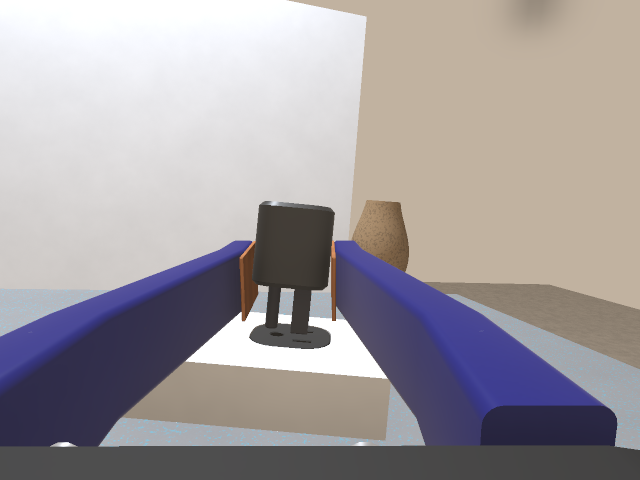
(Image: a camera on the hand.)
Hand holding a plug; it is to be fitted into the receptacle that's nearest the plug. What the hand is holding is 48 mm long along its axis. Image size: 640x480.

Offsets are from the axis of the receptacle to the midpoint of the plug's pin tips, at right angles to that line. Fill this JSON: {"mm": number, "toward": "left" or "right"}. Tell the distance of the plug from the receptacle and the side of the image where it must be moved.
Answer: {"mm": 2.1, "toward": "right"}
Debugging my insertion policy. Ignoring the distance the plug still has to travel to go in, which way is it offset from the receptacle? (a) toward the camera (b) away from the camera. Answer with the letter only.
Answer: a
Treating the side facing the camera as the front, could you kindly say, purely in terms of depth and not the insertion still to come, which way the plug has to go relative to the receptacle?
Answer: Toward the back
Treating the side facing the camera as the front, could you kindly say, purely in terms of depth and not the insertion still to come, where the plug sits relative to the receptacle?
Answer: In front of it
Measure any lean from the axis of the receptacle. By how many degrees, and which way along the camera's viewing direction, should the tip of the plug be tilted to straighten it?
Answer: 6° away from the camera
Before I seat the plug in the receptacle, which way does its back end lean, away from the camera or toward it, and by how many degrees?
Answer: Away from the camera, by 6 degrees.
